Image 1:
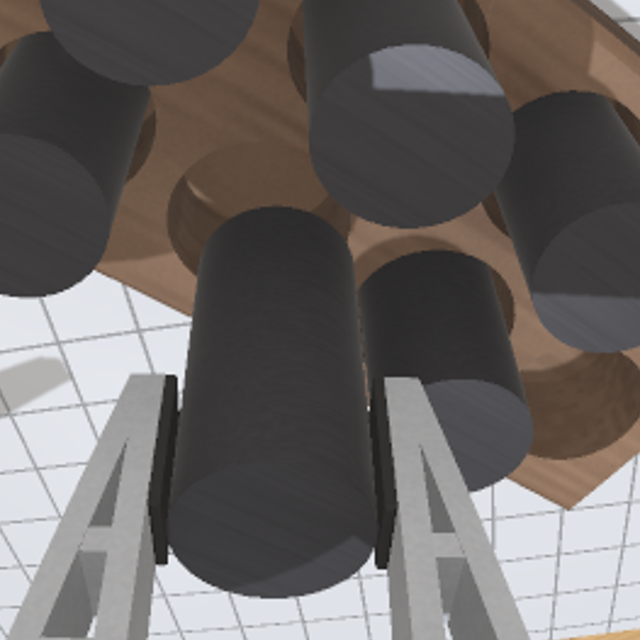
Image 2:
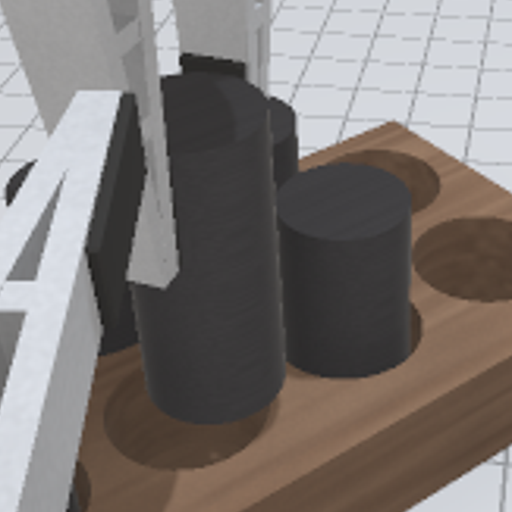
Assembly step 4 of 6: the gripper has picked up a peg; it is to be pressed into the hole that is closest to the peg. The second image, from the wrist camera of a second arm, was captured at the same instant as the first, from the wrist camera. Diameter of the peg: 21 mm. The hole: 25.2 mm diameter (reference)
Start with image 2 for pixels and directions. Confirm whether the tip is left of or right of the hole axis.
right
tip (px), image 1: [276, 273]
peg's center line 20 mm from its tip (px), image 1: [274, 368]
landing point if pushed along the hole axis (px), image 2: [219, 403]
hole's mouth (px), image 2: [187, 408]
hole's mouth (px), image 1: [258, 223]
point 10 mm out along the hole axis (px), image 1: [256, 263]
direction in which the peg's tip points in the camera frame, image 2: [0.02, 0.83, 0.55]
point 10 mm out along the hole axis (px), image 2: [180, 358]
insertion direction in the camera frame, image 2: [0.02, 0.83, 0.55]
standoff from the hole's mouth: 5.9 mm
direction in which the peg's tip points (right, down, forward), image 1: [0.02, -0.70, 0.71]

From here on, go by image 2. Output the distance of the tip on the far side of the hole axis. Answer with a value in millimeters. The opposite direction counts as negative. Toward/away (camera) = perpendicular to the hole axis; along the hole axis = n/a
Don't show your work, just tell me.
0.0
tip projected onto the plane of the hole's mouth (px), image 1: [276, 249]
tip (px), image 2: [216, 374]
